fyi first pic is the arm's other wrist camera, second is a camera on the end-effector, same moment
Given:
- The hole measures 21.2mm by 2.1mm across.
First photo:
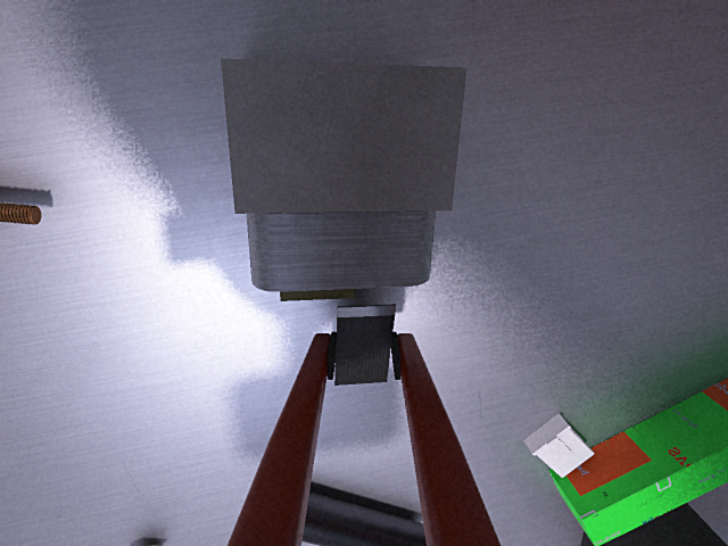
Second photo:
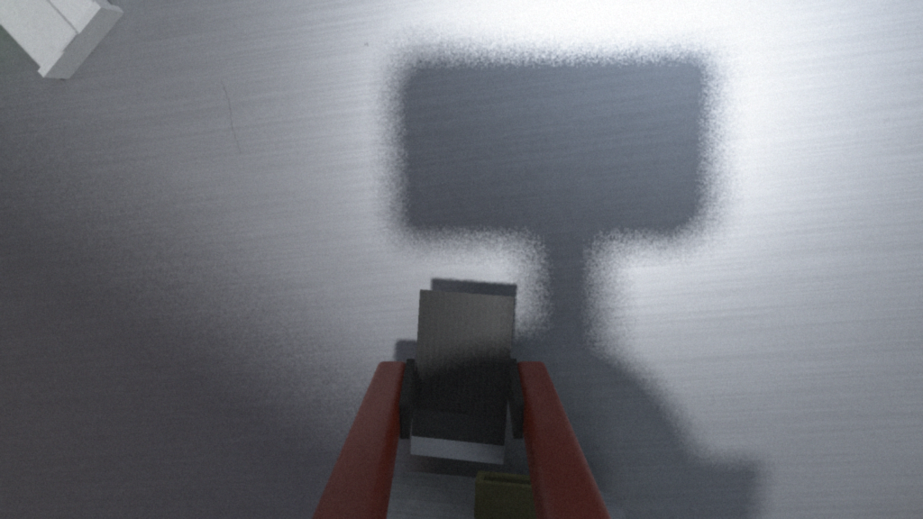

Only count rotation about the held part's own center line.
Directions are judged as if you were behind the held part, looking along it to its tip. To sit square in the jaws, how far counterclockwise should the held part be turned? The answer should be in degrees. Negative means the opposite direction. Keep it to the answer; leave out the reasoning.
9

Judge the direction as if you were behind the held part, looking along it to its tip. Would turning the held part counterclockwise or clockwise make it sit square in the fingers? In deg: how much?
Counterclockwise, 9°

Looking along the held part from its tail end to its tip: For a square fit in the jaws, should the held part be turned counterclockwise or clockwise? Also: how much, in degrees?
Counterclockwise, 9°

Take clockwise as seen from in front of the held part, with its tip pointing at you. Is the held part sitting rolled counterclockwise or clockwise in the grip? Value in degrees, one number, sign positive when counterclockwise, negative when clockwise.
9
